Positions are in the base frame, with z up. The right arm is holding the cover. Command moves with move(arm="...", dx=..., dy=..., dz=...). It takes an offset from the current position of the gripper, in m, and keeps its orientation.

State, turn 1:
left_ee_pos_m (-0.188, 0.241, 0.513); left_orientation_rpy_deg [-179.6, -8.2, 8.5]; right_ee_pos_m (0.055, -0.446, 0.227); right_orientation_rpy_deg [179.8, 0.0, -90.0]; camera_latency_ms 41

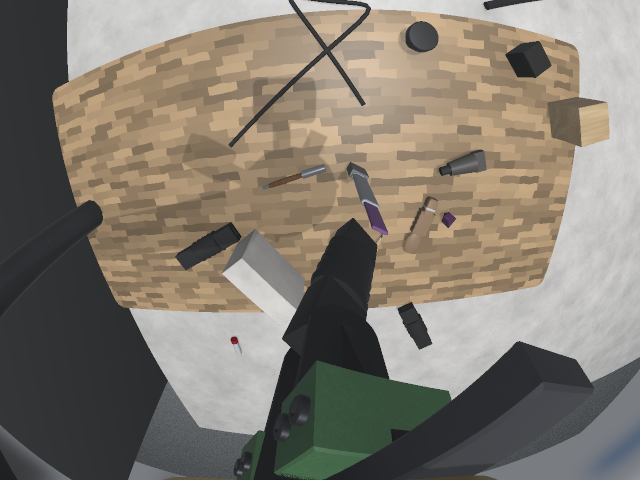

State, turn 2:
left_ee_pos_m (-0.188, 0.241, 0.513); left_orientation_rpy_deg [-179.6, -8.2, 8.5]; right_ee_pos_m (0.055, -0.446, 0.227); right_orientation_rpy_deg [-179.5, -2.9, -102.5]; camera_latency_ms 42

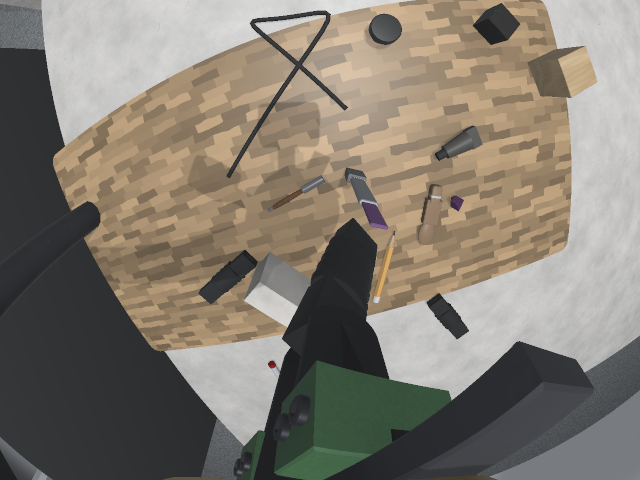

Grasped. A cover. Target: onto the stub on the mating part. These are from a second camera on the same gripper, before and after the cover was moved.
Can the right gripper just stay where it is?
move(arm="right", dx=0.000, dy=0.000, dz=0.000)
